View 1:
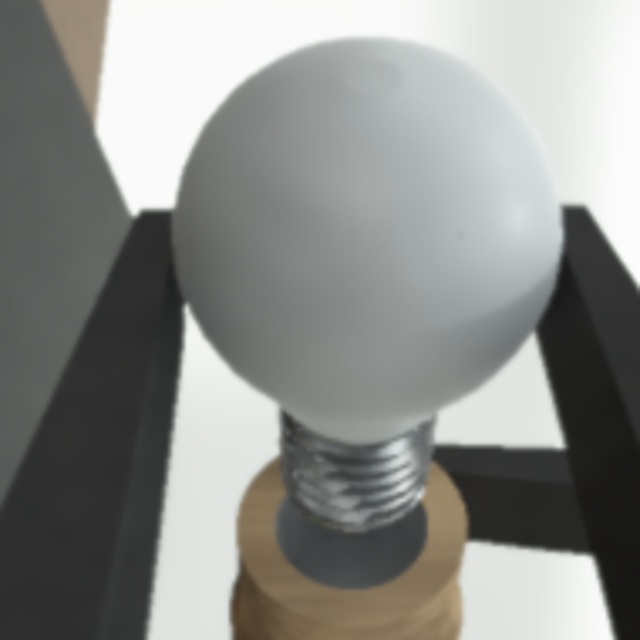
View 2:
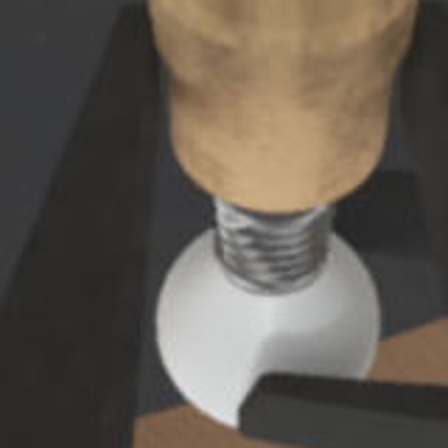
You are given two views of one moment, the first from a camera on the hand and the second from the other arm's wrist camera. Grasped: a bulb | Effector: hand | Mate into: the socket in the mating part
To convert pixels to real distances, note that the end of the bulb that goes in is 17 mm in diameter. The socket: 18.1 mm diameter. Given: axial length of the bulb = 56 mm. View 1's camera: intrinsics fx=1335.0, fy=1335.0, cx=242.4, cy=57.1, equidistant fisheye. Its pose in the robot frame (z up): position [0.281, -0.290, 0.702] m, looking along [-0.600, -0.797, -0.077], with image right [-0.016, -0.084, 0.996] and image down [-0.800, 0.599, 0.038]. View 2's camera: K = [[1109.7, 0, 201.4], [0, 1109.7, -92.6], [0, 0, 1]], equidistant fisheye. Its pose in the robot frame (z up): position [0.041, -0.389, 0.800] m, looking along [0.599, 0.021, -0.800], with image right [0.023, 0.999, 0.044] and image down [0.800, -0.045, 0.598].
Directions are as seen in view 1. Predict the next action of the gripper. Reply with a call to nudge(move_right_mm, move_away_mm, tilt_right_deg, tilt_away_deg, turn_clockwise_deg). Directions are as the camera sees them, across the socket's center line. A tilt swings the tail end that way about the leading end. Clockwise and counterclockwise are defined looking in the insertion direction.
nudge(0.0, -0.2, 0, 0, 0)
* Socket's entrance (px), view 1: (351, 524)
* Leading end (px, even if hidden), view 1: (354, 472)
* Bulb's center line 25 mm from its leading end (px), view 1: (362, 325)
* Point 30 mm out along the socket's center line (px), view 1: (360, 363)
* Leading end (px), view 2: (274, 177)
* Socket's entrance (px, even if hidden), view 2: (278, 126)
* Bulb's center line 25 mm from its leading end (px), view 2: (270, 278)
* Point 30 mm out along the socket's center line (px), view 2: (272, 258)
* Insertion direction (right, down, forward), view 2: [-0.02, -0.79, -0.61]
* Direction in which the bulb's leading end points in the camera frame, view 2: [-0.02, -0.79, -0.61]
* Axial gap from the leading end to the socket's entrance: 10.6 mm
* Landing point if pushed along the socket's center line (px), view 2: (276, 126)
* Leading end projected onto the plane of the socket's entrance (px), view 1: (351, 523)
